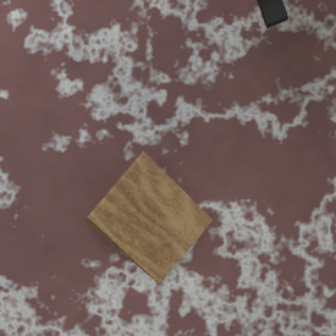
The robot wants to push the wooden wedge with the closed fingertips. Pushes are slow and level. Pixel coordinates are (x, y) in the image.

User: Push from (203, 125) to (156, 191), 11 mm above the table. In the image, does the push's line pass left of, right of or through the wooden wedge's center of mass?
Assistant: Through it

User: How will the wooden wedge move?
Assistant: It slides along with almost no turn.
